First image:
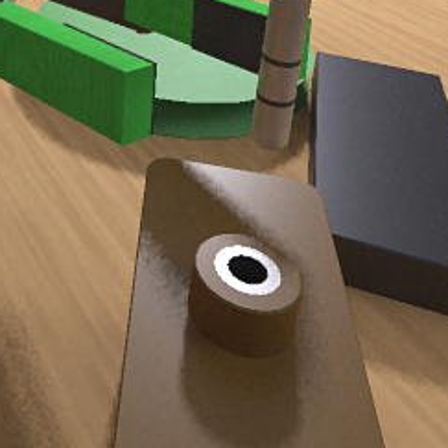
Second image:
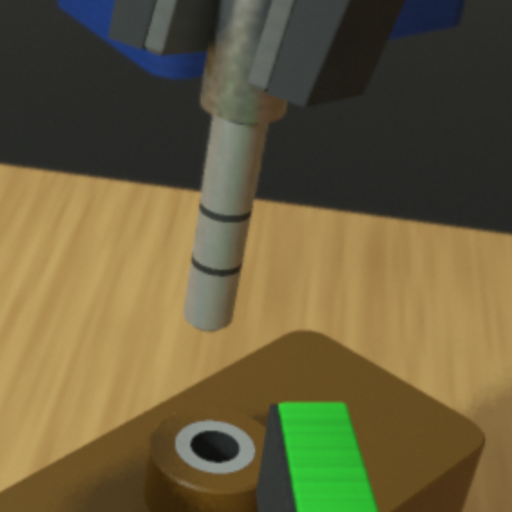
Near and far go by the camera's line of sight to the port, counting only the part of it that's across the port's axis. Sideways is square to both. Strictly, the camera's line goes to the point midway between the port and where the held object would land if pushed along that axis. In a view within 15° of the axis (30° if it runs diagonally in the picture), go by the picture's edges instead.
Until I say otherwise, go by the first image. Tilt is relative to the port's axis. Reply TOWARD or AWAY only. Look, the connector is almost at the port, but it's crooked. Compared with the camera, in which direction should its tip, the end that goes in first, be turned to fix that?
TOWARD
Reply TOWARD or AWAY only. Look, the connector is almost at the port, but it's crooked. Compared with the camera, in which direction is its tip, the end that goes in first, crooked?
AWAY
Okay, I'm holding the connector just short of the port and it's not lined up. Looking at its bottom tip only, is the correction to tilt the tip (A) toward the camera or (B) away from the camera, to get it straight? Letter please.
A
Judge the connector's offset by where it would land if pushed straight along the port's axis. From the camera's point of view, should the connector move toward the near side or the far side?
Toward the near side.
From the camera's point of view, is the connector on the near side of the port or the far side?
The far side.
